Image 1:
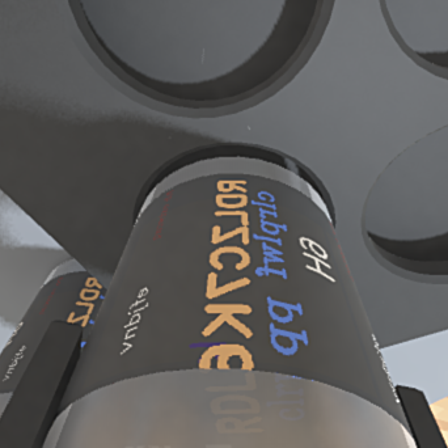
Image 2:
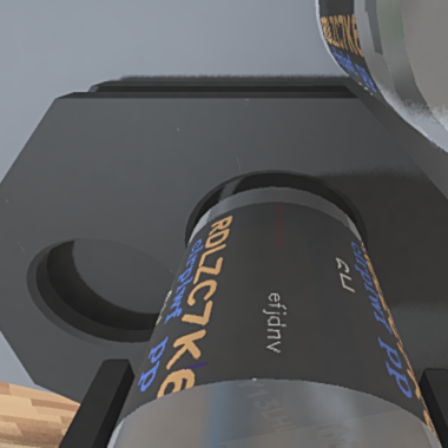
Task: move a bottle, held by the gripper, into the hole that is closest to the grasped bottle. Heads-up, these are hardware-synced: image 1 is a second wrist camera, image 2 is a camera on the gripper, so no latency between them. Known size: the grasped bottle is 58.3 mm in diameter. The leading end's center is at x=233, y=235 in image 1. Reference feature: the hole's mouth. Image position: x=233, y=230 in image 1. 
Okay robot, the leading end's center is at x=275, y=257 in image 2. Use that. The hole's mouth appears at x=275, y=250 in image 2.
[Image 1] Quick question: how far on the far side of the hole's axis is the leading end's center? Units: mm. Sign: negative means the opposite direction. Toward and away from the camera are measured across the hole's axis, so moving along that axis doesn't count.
-0.7
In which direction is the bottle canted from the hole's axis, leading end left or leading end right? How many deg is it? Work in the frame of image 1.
Right, 0.4°
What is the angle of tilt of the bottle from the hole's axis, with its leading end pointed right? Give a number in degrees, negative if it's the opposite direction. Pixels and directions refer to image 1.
0.4
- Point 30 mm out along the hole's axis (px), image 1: x=232, y=322
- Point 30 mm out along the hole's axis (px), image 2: x=274, y=332
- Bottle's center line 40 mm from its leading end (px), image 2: x=274, y=388
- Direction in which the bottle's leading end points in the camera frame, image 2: [0.02, -0.44, 0.90]
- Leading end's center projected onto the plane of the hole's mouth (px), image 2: x=275, y=251
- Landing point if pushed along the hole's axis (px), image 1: x=234, y=229
